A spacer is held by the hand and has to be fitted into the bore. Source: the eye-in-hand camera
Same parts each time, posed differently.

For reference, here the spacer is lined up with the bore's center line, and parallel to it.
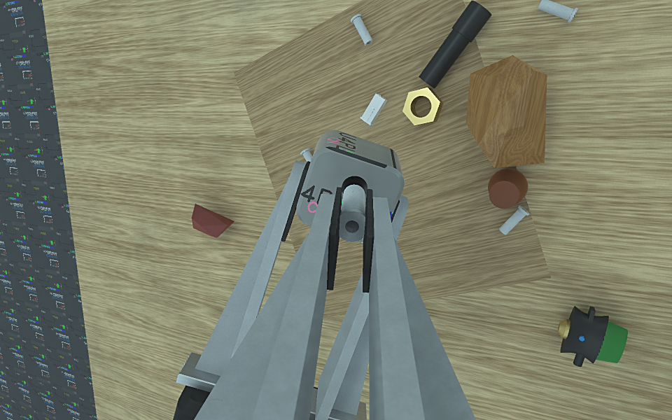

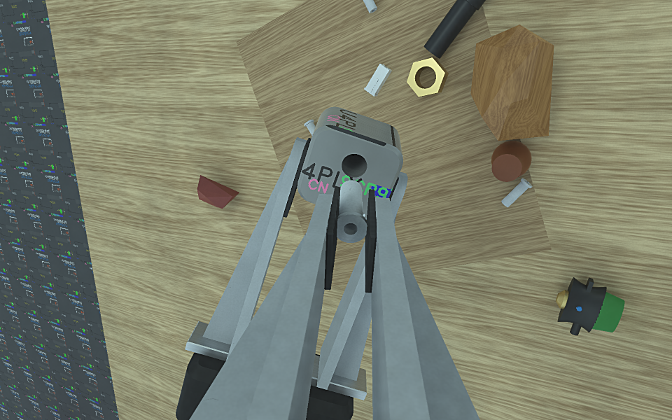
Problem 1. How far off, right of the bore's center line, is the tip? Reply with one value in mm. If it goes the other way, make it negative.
-0.3
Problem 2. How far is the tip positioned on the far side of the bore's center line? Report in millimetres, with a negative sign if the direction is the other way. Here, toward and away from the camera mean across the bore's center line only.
4.5
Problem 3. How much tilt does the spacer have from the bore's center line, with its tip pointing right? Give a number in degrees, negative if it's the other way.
-2
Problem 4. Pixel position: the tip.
(351, 189)
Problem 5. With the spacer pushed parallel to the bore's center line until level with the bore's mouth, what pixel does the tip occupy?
(352, 175)
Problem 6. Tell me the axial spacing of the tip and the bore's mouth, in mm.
14.2

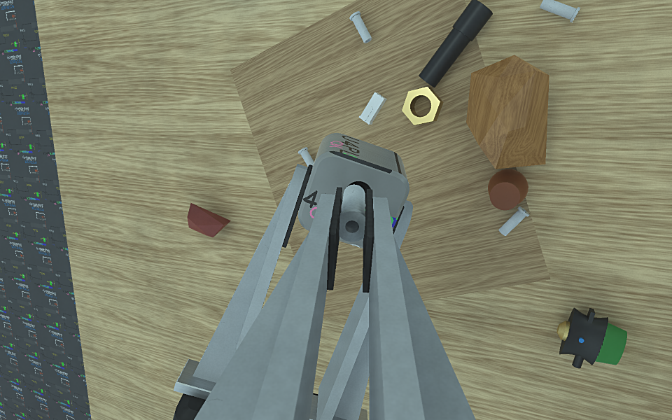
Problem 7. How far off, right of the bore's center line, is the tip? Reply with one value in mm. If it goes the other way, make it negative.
-1.7
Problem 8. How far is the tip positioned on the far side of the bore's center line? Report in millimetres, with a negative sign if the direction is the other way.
-0.2
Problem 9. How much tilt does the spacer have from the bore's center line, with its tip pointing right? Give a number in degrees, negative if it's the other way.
1
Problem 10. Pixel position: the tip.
(354, 194)
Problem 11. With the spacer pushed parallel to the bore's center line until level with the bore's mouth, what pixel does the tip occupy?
(354, 193)
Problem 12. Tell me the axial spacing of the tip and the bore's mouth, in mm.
1.5

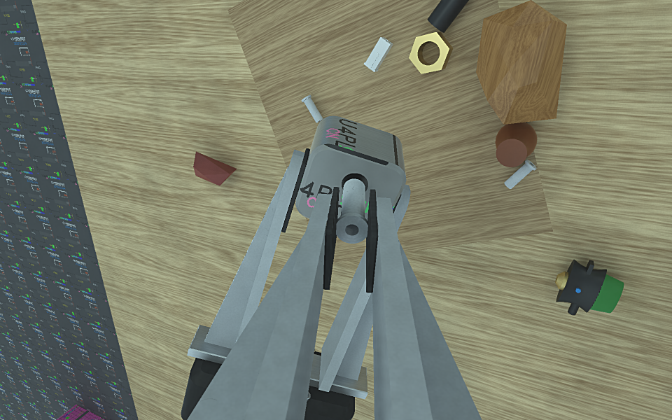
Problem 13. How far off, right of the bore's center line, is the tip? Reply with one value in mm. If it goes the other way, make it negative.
-0.1
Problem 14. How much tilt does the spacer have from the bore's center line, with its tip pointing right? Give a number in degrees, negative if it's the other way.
0
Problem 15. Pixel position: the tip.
(354, 188)
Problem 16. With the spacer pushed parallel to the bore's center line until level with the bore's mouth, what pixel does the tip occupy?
(354, 184)
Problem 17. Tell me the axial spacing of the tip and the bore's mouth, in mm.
2.8

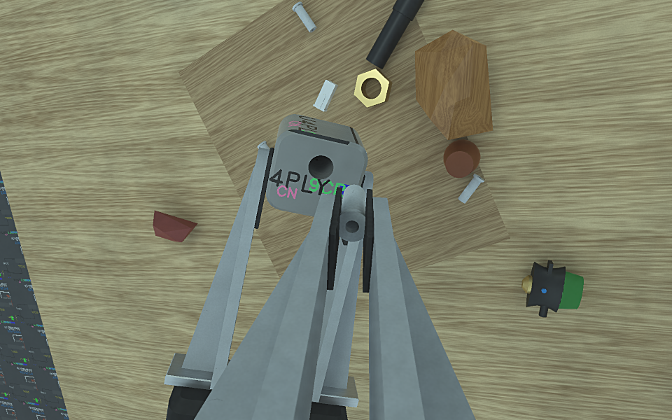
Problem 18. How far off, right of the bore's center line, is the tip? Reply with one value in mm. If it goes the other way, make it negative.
11.5
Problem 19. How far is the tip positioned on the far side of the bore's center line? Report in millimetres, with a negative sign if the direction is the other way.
8.2
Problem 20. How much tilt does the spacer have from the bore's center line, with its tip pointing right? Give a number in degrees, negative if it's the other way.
7
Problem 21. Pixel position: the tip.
(354, 194)
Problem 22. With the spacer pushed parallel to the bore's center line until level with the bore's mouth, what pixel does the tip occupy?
(350, 179)
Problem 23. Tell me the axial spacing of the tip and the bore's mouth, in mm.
16.3

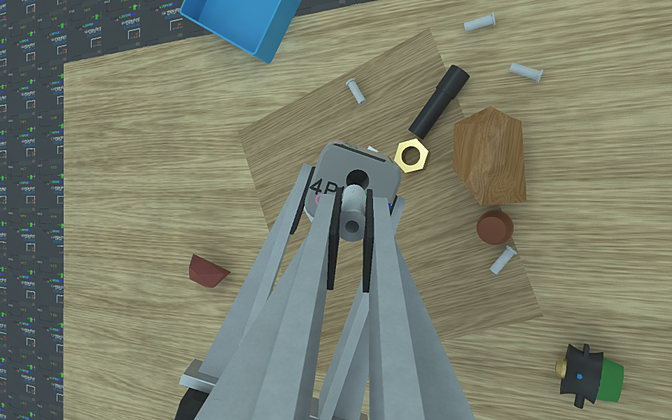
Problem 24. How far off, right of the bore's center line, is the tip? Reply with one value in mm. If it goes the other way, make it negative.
-1.6
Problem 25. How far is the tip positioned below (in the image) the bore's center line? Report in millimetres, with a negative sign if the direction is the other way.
0.6
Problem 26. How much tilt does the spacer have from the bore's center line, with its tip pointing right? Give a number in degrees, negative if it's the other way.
1
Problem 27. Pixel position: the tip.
(354, 194)
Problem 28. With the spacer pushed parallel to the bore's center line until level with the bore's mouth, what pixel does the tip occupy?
(354, 182)
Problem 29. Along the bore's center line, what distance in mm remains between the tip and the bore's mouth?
Hard to tell when looking along the axis: about 24 to 45 mm. A look from the side would settle it.

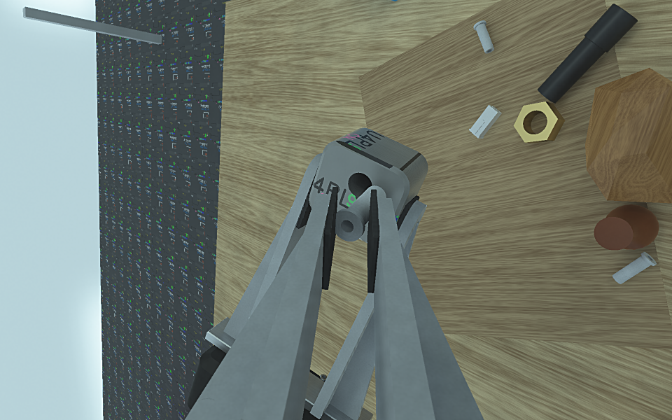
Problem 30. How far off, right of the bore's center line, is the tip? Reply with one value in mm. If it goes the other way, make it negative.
8.6
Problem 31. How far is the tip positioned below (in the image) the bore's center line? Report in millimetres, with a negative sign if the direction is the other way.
1.8
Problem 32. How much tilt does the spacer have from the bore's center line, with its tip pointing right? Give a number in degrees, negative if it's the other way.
-1
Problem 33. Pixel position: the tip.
(375, 195)
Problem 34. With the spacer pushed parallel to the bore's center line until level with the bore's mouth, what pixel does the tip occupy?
(379, 192)
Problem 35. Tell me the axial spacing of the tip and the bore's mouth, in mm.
3.9

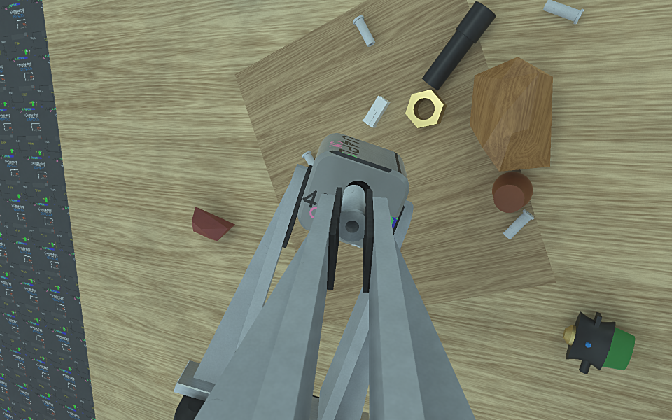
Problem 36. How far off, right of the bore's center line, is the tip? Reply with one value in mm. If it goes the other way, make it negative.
-1.6
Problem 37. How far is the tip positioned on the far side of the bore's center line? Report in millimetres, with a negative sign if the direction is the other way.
0.4
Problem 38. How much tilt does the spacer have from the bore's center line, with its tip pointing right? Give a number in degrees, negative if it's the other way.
0
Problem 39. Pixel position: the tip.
(354, 194)
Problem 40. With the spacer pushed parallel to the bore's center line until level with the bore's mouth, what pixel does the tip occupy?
(354, 193)
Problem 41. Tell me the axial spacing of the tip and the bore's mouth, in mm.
1.0
